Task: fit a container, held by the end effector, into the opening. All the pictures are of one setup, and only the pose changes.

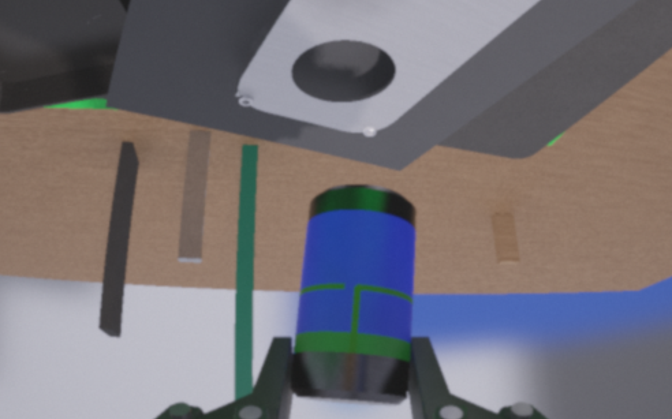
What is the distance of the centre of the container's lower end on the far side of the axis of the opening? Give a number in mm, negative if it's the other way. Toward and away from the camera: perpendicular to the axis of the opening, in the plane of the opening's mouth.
-3
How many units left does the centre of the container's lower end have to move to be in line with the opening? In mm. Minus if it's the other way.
4
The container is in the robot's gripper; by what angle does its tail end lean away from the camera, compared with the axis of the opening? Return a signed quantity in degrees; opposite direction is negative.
0
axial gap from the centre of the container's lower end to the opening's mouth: 49 mm

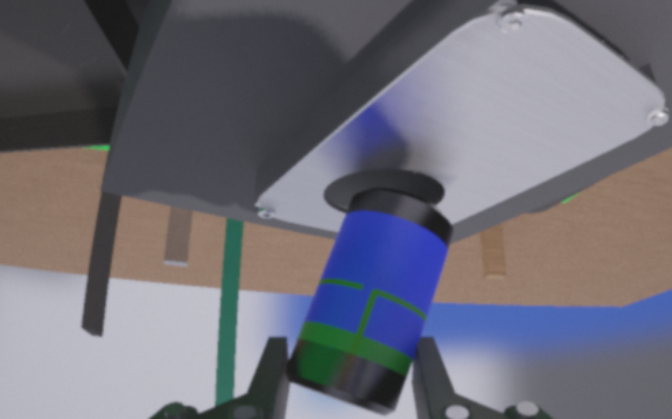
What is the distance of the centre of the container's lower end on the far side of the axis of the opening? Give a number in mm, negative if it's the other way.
1
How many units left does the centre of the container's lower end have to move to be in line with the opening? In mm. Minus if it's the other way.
5
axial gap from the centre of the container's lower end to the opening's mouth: 5 mm

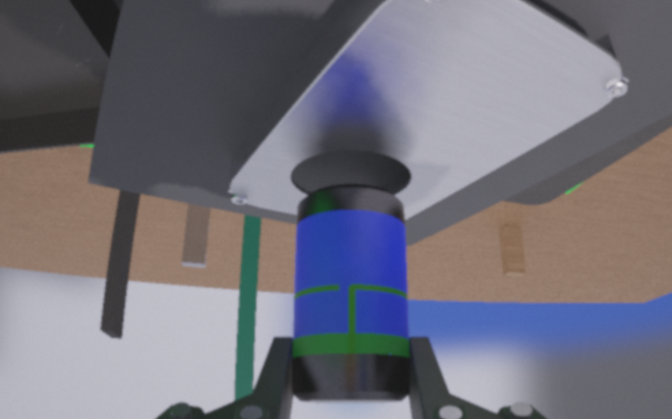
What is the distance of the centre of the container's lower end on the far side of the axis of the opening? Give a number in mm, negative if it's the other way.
1
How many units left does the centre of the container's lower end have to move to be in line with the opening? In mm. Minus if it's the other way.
0
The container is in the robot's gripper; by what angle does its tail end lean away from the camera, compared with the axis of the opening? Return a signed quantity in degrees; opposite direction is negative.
0
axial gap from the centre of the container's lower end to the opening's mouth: 7 mm

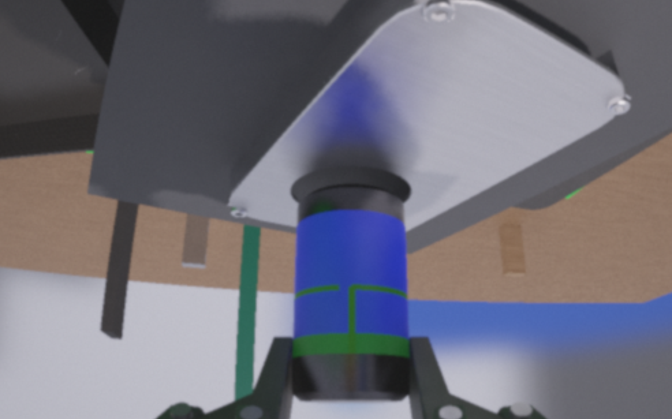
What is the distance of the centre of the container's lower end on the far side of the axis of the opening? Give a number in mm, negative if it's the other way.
0
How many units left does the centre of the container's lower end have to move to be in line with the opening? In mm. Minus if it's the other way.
0
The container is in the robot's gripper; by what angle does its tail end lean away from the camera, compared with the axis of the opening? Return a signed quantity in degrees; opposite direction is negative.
0
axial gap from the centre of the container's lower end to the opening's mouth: 3 mm

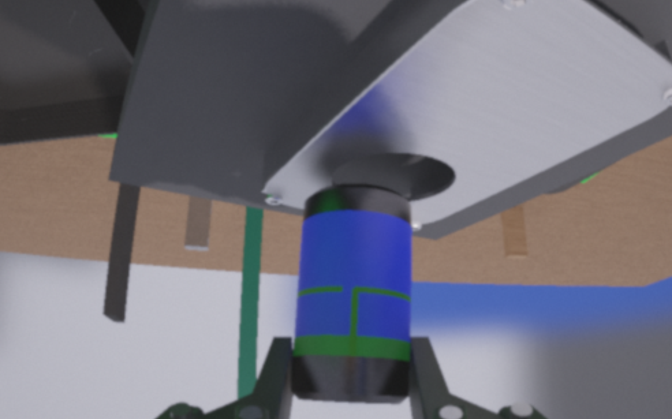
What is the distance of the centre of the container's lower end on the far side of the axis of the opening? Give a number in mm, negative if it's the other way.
4
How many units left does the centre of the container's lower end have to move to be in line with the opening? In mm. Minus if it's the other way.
-10
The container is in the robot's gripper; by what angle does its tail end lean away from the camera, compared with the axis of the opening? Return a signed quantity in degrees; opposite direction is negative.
0
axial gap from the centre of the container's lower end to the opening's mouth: 5 mm

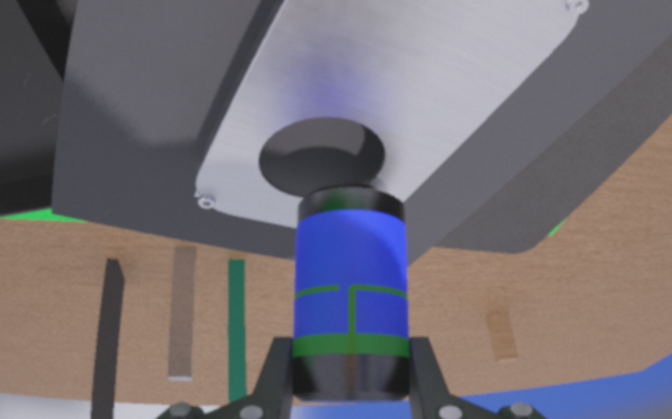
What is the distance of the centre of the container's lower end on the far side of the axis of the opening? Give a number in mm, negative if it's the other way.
12
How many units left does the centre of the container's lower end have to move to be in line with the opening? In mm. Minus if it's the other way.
7
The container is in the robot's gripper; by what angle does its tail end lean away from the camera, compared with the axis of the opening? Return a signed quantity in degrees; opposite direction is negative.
12
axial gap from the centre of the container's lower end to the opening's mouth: 6 mm
